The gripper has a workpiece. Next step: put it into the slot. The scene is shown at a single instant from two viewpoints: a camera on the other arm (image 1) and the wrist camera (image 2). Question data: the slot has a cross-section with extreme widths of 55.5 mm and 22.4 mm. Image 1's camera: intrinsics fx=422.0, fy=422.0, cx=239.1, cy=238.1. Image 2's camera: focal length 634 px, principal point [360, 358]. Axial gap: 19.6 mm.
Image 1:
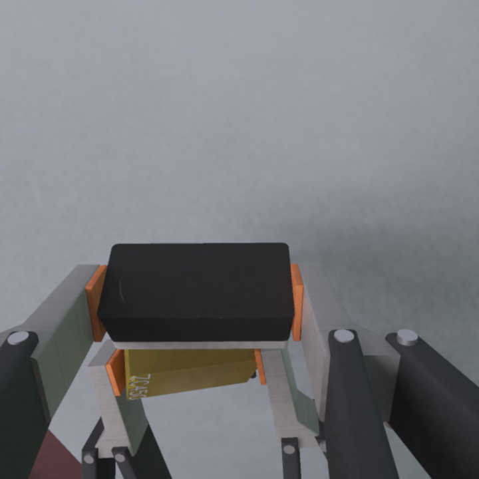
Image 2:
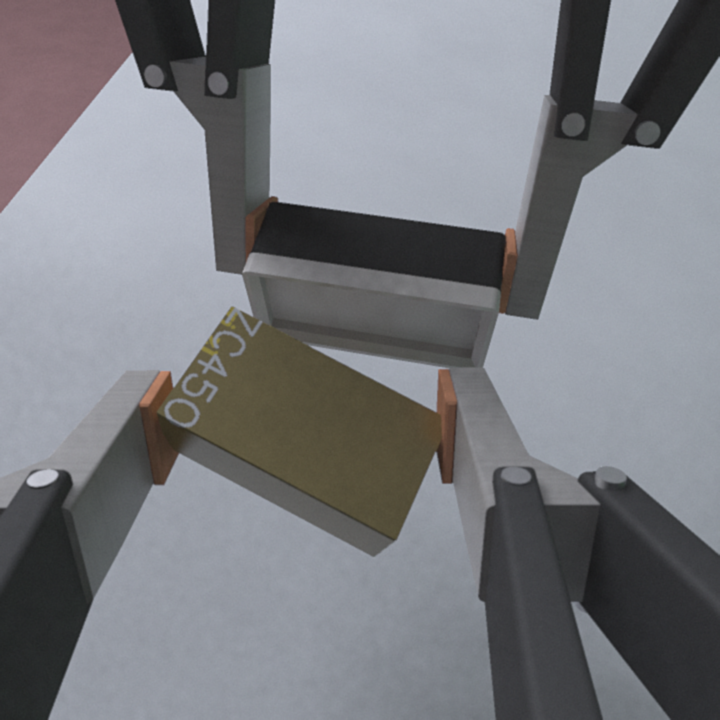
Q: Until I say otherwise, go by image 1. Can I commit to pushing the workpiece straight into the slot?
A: Not yet. Swing the workpiece's rear end 13 degrees to the right and 4 degrees toward the viewer, pivoting on its leading end. Turn it 12 degrees anticlockwise, as seen from its rear end. Move the workpiece 5.0 mm to the right and 2.5 mm away from the viewer. Then guide it straight in.
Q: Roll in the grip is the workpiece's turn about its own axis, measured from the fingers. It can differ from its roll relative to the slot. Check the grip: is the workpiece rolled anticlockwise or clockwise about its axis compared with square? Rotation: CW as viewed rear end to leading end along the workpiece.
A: clockwise
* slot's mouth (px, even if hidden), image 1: [203, 312]
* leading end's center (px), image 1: [196, 342]
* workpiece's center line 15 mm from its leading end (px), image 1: [190, 356]
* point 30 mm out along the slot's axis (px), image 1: [208, 344]
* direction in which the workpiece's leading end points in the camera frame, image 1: [0.23, -0.59, -0.77]
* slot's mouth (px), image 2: [367, 324]
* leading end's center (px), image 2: [333, 380]
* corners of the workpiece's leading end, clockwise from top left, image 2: [232, 304], [450, 418], [424, 448], [232, 347]
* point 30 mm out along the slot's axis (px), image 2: [342, 429]
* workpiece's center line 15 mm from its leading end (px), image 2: [303, 433]
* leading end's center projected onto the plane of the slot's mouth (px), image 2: [350, 314]
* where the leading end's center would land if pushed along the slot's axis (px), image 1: [191, 320]
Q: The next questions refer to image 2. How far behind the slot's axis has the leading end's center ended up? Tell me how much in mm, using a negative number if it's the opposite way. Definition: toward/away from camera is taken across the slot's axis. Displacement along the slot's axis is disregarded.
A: -2.8
